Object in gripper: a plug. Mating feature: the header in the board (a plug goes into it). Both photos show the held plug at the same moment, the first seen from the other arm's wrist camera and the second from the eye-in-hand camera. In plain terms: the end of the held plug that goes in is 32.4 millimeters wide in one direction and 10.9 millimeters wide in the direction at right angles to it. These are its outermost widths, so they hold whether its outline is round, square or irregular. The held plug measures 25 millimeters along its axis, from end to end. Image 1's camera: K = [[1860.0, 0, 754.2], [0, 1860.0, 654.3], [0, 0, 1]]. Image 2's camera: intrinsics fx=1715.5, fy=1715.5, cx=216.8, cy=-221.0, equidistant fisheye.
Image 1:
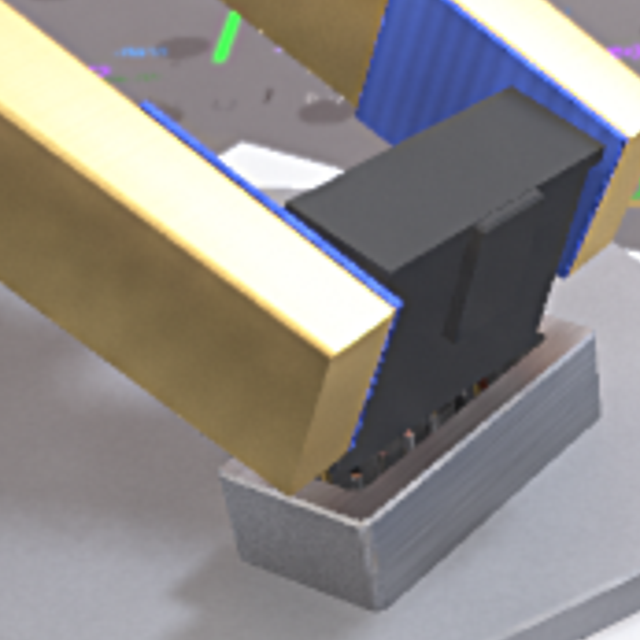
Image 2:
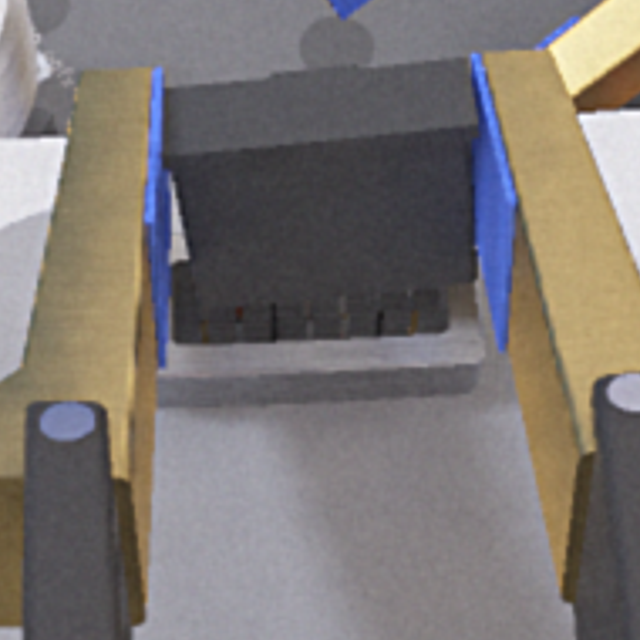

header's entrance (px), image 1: [415, 395]
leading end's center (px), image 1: [403, 376]
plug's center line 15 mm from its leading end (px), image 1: [434, 256]
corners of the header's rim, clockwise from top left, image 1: [267, 461], [465, 309], [551, 335], [358, 494]
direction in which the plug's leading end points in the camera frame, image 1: [-0.32, 0.65, 0.69]
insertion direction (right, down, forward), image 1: [0.01, 0.75, 0.66]
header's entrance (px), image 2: [308, 297]
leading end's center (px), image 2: [336, 265]
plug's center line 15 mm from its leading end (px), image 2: [324, 172]
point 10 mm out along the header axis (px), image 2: [309, 262]
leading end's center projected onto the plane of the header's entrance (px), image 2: [335, 282]
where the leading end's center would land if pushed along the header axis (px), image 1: [410, 416]

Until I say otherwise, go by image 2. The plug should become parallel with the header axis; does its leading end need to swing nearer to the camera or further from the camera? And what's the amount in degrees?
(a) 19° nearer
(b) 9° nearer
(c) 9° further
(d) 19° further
d

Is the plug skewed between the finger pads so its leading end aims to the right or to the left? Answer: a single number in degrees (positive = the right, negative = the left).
5

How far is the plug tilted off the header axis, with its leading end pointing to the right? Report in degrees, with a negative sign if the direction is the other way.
7

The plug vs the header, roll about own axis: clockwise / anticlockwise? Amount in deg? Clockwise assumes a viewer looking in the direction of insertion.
0°

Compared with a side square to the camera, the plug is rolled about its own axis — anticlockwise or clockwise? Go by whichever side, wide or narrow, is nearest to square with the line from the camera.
clockwise

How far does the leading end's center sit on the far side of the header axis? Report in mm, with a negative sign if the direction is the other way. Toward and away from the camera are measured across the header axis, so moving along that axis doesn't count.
2

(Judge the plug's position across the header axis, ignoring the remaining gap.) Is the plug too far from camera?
Yes

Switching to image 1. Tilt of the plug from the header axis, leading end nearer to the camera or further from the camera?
further

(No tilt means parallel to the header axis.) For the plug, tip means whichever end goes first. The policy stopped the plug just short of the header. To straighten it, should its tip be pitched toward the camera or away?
Its tip should be pitched toward the camera.
